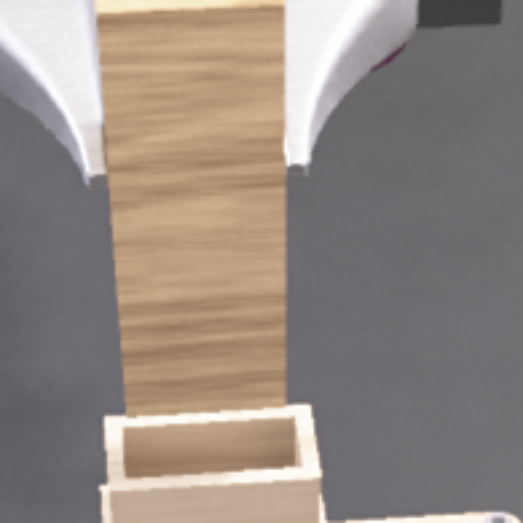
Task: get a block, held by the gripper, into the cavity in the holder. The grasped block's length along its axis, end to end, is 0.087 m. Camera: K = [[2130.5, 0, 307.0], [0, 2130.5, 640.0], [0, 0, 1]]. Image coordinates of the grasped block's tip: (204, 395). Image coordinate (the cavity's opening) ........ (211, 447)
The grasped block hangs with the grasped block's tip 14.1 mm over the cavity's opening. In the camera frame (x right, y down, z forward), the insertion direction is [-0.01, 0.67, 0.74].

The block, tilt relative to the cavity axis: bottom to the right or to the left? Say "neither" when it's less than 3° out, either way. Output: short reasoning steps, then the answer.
Bottom at (204, 395)
50 mm back along its center line: (196, 180)
If it were straight, that would be at (196, 180)
The difference has a component of 0.1 px to the right
At about 5.7 px/mm, that's 0.1 / 5.7 = 0.0 mm
Its top leans asin(0.0 / 50) = 0° that way
So: neither
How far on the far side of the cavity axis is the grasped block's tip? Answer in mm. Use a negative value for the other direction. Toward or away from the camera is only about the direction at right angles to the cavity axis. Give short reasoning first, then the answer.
Bottom at (204, 395), cavity at (211, 447)
Gap along the axis ≈ 14.1 mm
Pushed straight in, it lands at (206, 449)
Its miss has a component of 2.4 px nearer to the camera
Scale that way ≈ 3.43 px/mm
Offset = 2.4 / 3.43 = 0.7 mm
So: -0.7
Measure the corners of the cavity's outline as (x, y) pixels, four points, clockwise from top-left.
(121, 427), (295, 416), (303, 467), (124, 479)
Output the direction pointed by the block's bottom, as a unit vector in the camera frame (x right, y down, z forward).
[-0.01, 0.67, 0.74]
